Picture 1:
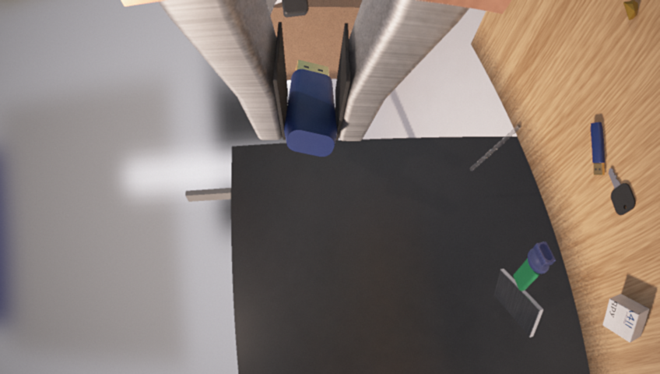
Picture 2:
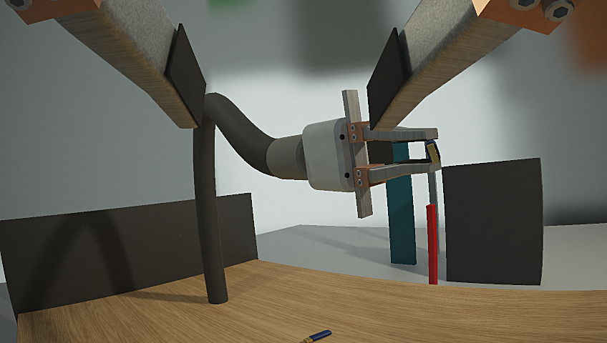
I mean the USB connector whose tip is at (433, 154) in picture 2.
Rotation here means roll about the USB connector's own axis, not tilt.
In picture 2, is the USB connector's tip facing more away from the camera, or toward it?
Toward
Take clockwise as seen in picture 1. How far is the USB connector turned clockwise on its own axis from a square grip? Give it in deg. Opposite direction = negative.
14
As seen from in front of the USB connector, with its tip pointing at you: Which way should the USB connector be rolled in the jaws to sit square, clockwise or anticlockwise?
Clockwise
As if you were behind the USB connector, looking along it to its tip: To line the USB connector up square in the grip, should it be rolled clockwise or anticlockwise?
Anticlockwise
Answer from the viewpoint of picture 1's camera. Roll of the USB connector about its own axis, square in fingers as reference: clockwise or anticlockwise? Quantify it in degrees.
Clockwise, 14°
